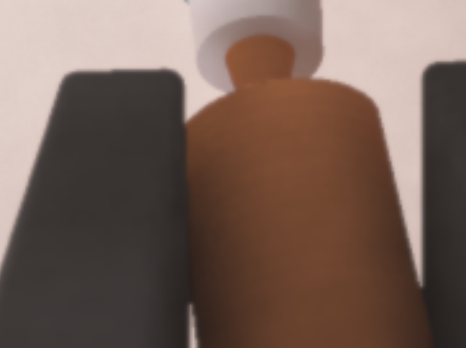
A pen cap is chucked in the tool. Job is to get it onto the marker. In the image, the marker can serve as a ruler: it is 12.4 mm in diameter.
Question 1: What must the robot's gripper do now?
Swing the pen cap's rear end 4 deg left and 6 deg closer to the camera, pivoting on its leading end. Move the pen cap 0.9 mm left and 3.8 mm farther from the camera. Then push it straight on.
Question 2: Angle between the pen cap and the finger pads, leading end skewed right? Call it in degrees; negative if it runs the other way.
-7
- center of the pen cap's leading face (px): (277, 133)
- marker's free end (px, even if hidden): (264, 109)
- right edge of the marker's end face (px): (286, 107)
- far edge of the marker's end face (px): (265, 123)
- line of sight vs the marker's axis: 54 deg
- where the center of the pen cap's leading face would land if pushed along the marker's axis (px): (273, 80)
